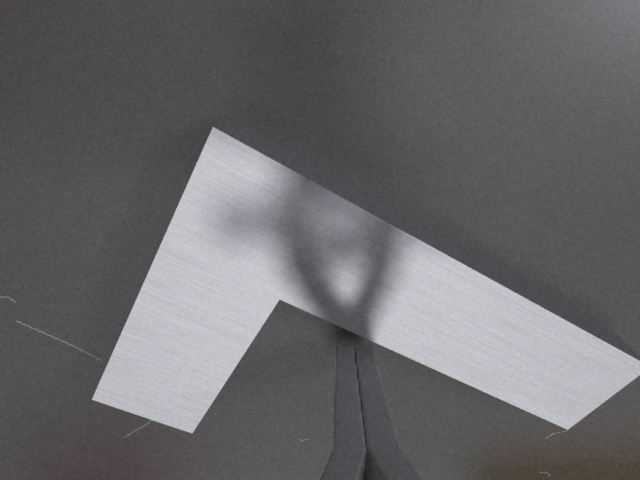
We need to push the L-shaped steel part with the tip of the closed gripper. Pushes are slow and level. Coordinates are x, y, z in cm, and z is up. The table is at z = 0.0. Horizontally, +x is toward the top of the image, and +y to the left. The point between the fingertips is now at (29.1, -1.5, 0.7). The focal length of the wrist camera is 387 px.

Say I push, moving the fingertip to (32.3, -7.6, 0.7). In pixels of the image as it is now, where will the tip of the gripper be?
(616, 260)

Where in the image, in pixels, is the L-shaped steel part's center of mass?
(347, 309)

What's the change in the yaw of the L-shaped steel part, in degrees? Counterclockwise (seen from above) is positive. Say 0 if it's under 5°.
31

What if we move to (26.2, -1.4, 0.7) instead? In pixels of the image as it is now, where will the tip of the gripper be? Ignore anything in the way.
(349, 431)

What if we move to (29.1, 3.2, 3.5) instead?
(139, 465)
